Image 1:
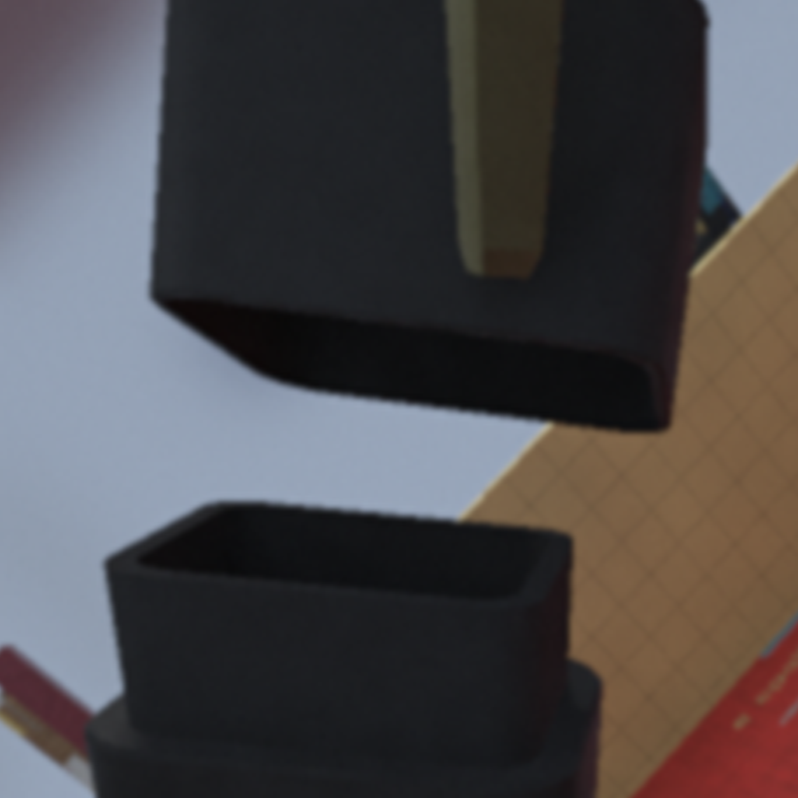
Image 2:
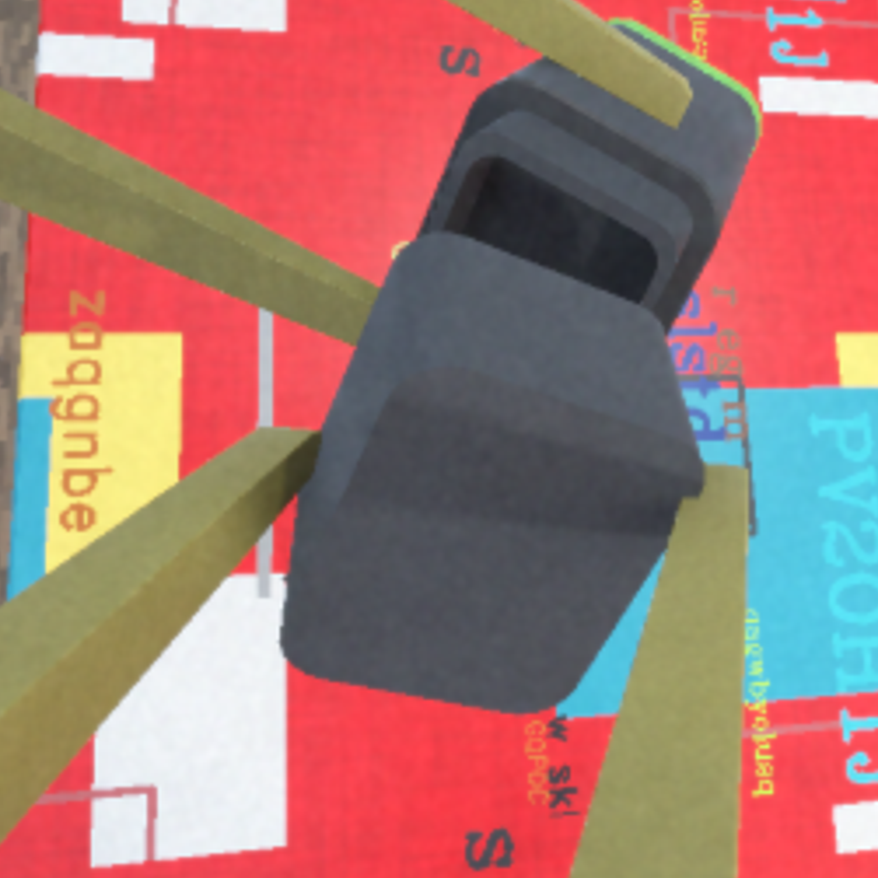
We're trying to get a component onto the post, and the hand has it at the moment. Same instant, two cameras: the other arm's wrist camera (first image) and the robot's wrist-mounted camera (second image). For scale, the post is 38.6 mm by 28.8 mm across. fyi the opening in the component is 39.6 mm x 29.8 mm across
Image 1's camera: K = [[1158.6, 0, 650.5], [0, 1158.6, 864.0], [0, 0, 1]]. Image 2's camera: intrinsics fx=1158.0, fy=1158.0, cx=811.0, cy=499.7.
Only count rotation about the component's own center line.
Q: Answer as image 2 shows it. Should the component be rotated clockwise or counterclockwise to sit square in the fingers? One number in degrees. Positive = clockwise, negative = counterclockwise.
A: -28

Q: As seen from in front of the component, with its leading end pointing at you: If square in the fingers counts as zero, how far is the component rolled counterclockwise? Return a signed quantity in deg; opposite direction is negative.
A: 28

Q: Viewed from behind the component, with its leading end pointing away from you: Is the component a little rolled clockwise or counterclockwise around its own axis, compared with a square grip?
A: clockwise

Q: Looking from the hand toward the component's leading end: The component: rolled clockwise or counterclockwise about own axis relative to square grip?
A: clockwise
